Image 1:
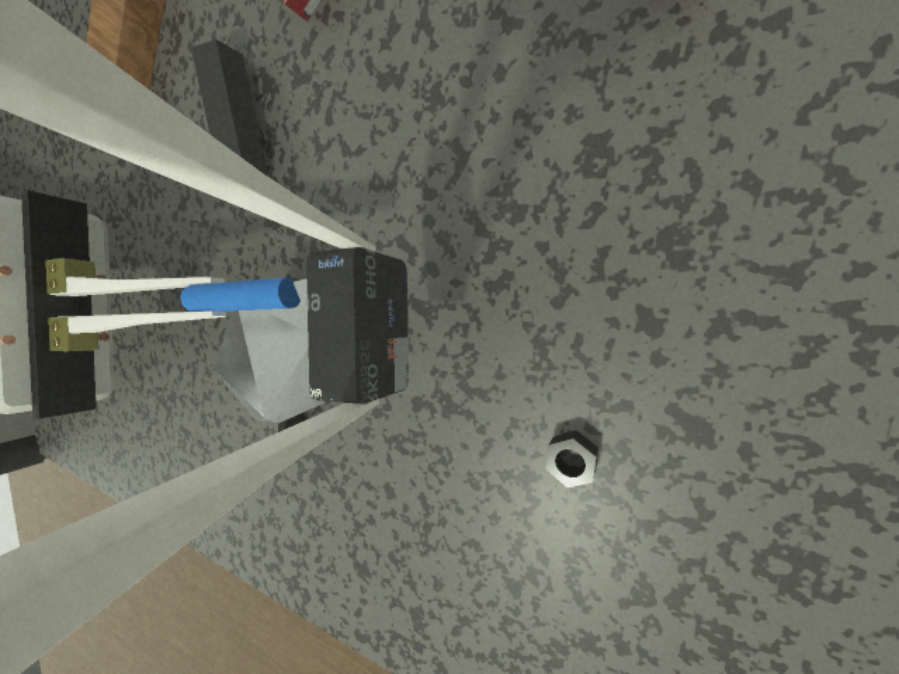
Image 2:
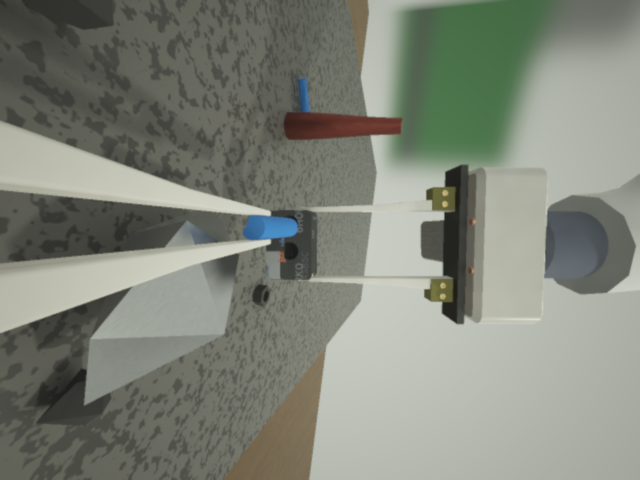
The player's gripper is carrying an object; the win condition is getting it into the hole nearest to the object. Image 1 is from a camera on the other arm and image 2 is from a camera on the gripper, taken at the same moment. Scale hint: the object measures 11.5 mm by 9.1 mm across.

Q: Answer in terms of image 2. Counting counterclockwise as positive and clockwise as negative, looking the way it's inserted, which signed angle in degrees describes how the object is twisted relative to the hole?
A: -27°

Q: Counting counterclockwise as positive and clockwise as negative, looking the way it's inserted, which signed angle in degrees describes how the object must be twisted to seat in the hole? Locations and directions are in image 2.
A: 27°

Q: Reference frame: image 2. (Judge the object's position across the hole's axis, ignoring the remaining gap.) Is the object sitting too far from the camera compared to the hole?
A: No

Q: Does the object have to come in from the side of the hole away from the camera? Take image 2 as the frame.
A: No

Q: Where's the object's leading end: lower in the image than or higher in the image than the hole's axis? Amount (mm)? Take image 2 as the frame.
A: 2.0 mm lower

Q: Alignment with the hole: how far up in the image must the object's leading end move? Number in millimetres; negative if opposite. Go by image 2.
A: 2.0

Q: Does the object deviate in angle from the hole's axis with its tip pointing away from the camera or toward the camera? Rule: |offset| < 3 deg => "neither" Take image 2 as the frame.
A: neither
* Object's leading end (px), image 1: (290, 292)
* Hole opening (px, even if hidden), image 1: (338, 285)
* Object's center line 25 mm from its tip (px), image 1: (241, 295)
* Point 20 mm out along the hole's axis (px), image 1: (295, 288)
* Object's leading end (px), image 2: (289, 227)
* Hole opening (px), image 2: (289, 224)
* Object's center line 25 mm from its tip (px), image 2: (275, 227)
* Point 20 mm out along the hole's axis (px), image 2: (279, 224)
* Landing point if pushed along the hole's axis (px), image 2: (296, 227)
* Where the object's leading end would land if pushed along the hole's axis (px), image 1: (328, 290)

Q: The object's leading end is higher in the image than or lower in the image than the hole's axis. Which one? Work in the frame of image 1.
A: Lower
